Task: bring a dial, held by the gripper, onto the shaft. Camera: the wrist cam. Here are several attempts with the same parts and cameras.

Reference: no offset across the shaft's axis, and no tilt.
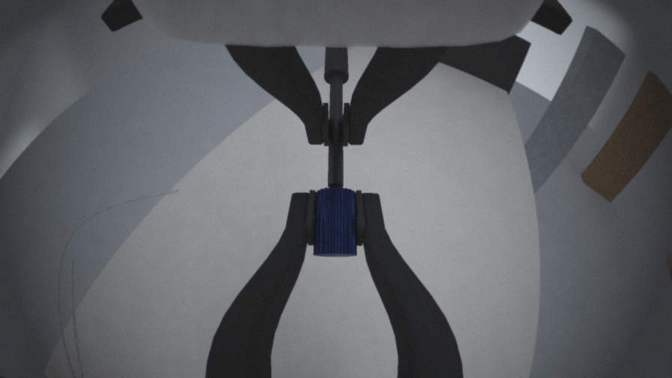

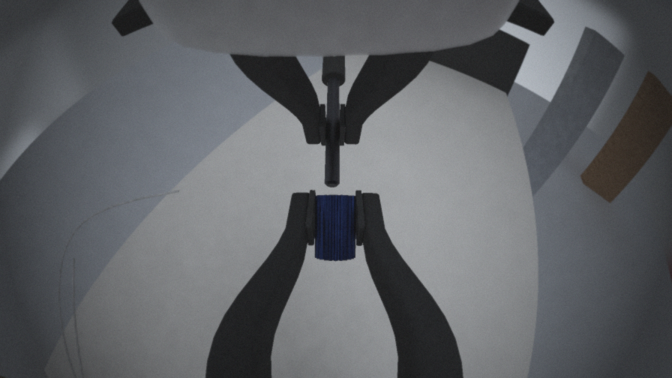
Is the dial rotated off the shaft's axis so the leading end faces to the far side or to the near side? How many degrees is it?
15° to the near side
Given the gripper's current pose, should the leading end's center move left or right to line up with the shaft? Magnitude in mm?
1.4 mm left
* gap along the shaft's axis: 5.6 mm

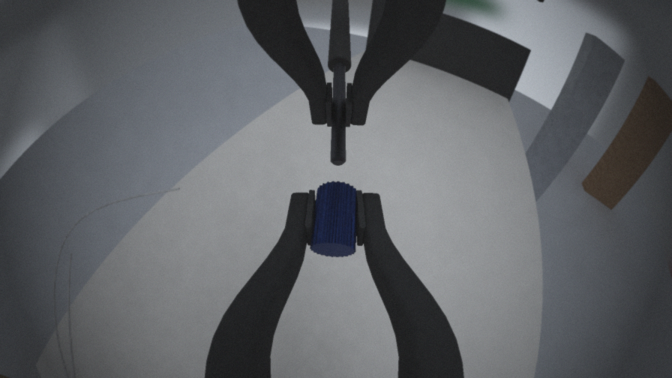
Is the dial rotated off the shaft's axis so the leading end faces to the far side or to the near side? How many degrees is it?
10° to the far side
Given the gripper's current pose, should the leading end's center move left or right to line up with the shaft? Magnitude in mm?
0.1 mm right
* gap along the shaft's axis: 10.7 mm

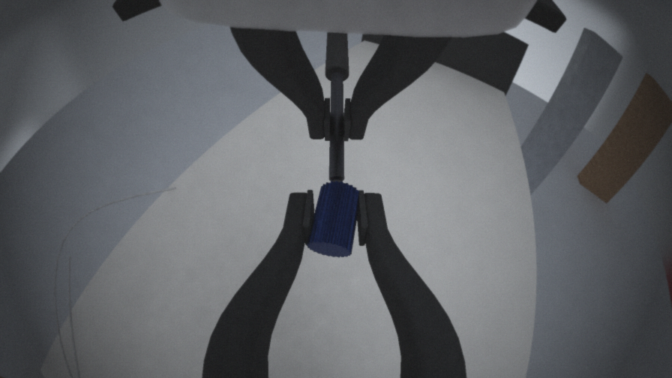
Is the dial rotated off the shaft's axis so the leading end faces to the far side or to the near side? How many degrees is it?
12° to the far side
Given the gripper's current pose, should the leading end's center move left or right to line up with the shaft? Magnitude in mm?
1.5 mm left
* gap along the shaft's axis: 4.6 mm

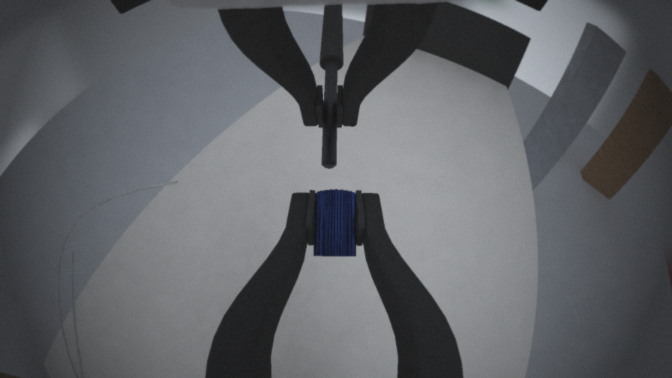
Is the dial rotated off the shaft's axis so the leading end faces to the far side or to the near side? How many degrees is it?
3° to the near side
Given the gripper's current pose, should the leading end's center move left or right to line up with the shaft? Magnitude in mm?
2.7 mm left
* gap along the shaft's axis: 11.3 mm

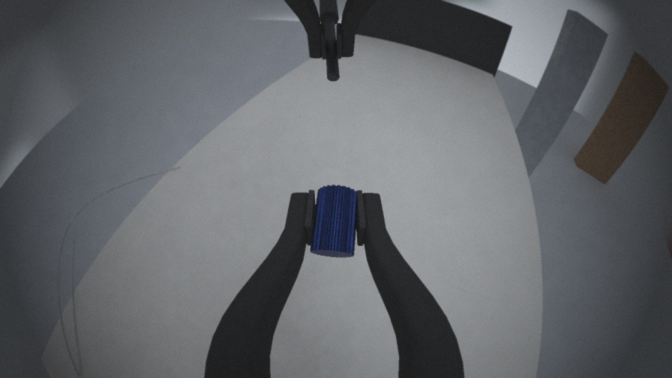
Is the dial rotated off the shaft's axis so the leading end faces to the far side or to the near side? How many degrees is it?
4° to the far side
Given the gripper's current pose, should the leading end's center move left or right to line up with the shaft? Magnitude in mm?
1.1 mm right
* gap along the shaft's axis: 56.0 mm

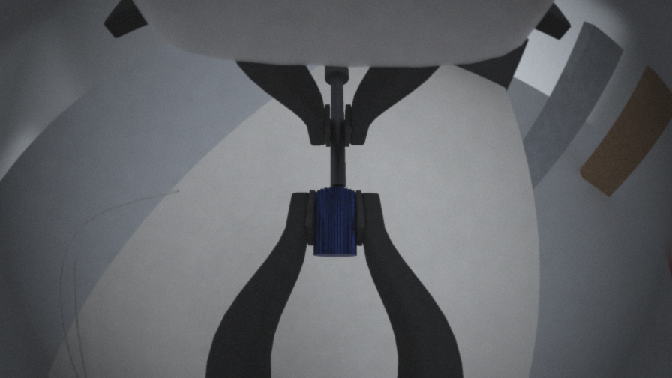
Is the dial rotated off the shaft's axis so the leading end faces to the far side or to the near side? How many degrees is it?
1° to the far side
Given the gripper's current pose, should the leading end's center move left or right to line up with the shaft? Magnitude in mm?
1.1 mm right
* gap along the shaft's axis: 2.6 mm

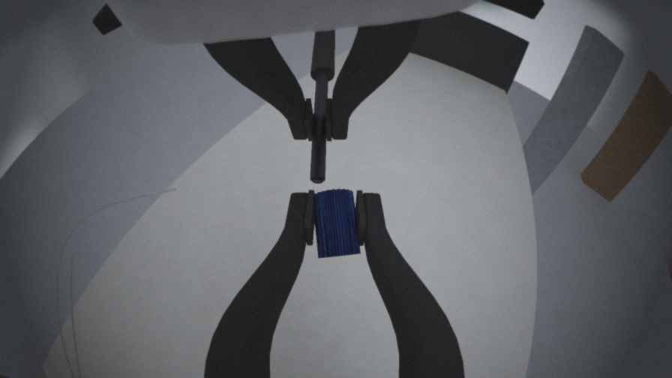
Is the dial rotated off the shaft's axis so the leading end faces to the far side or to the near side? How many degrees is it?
4° to the near side
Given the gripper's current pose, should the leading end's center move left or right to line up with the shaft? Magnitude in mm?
5.9 mm left
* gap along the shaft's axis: 5.4 mm
